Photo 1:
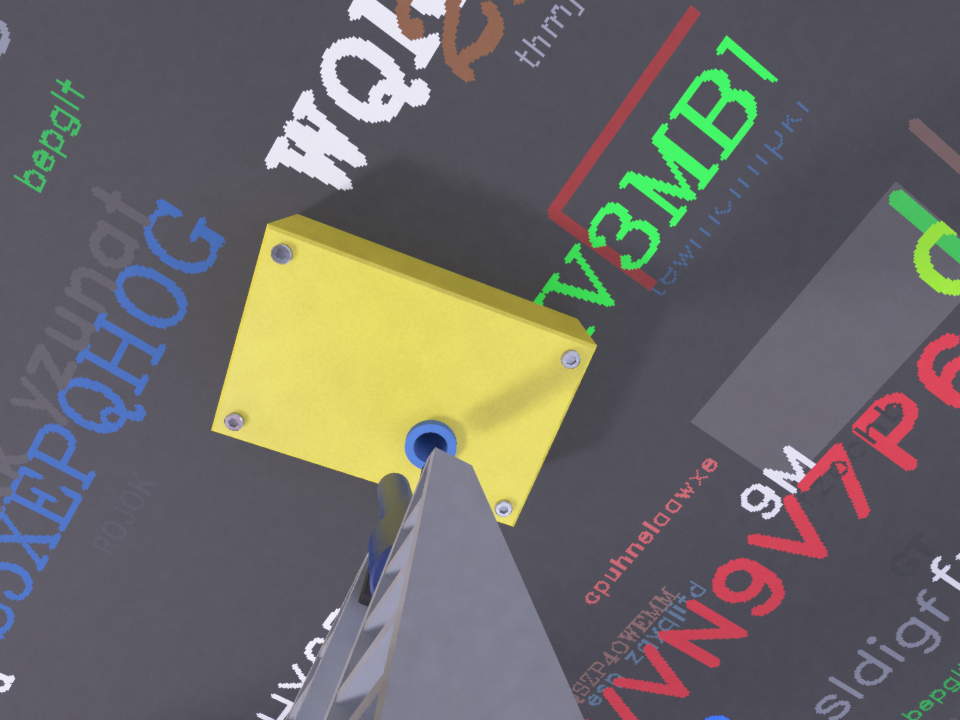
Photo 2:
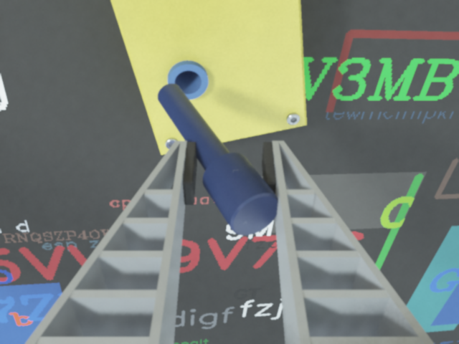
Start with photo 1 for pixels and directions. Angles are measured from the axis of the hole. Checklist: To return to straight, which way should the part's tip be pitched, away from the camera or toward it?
The tip should be pitched 17° toward the camera.
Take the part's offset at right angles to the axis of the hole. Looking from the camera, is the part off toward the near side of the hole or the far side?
Far side
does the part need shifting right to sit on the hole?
yes
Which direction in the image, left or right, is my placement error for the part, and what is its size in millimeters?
Left, 7.7 mm
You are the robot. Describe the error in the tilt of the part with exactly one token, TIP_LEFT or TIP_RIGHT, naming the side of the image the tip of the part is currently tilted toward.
TIP_LEFT
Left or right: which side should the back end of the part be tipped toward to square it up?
Left
